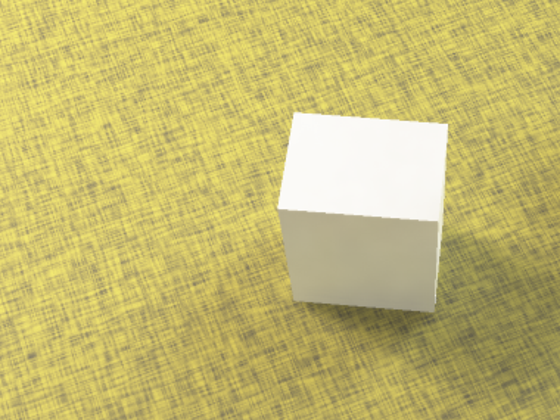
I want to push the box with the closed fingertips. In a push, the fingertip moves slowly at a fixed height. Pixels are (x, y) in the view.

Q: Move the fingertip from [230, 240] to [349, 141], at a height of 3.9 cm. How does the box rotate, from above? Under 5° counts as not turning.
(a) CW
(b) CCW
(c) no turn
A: a

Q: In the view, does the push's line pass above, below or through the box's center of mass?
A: Above it

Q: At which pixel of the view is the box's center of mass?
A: [367, 216]
